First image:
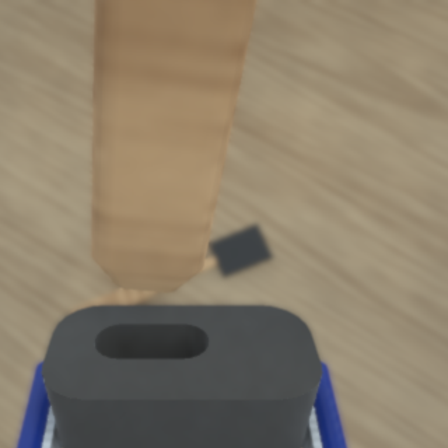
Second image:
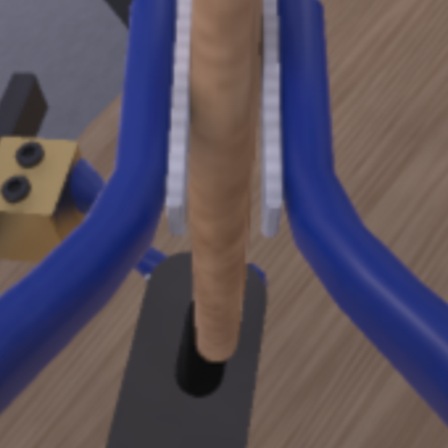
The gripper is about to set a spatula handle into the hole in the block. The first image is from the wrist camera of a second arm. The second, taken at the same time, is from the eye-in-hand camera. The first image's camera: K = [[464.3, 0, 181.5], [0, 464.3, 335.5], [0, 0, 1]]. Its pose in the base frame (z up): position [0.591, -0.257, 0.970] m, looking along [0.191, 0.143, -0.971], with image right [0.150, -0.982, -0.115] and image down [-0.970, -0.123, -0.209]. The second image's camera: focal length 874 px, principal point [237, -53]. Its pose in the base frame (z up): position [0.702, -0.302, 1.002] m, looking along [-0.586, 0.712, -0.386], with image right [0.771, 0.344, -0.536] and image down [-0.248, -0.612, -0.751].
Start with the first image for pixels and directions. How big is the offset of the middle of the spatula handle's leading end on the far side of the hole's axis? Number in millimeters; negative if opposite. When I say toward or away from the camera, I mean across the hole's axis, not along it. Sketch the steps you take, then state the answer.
The first image: leading end at [145, 283], hole at [151, 340]
The second image: leading end at [221, 316], hole at [205, 342]
Let g be the gap along the axis, d the offset away from the first image's camera, and s the offset to the right in the first image
s ≈ -0.4 mm
In the first image it looks 7.8 mm out along the axis: 0.75 g + 0.66 d = 7.8
In the second image it looks 2.3 mm across the axis (right is positive): 1.0 d - 0.05 s = 2.3
Solving: g = 8.4 mm, d = 2.3 mm
So: +2.3
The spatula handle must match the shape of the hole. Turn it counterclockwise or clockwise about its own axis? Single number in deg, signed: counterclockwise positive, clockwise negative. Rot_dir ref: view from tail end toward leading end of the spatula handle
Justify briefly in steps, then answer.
Across its leading end, its midline runs from [113, 280] to [177, 286]
Matched to the hole, that would run from [113, 279] to [177, 287]
So it's rolled about 2° counterclockwise
So: -2
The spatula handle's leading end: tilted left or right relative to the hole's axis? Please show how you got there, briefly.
Leading end at [145, 283]
20 mm back along its center line: [161, 132]
If it were straight, that would be at [136, 130]
The difference has a component of 25.3 px right
At about 9.22 px/mm, that's 25.3 / 9.22 = 2.7 mm
Its tail end leans asin(2.7 / 20) = 8° that way, so its leading end points left
So: Left
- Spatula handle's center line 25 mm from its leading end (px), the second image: [222, 252]
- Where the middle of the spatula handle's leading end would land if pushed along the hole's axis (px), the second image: [219, 341]
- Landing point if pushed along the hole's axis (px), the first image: [148, 330]
